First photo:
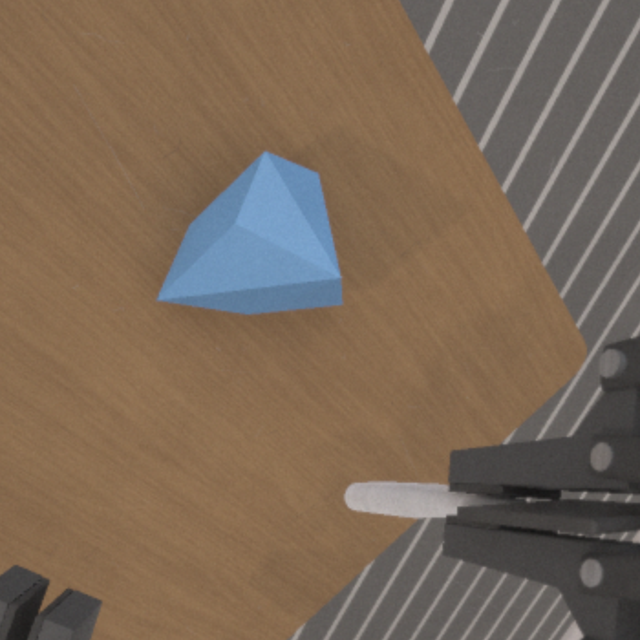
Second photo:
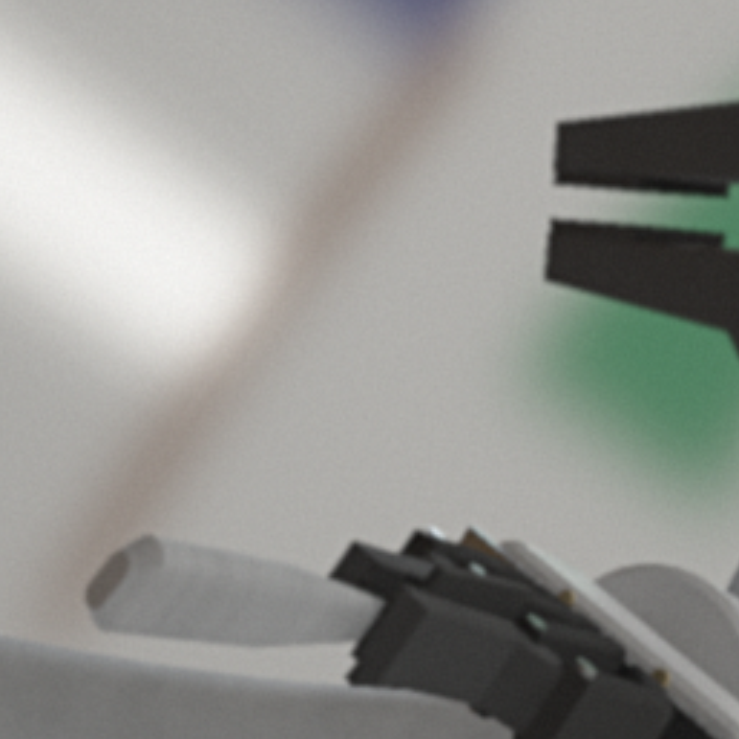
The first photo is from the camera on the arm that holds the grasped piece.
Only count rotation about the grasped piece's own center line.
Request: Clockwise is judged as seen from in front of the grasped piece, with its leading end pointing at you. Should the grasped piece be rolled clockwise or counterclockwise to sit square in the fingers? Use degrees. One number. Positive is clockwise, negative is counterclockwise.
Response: -7

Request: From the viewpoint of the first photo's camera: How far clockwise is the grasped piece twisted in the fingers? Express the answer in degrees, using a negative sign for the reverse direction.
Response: -7

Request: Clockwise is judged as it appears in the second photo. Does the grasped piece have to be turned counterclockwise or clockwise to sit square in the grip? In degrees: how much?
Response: 7 degrees counterclockwise
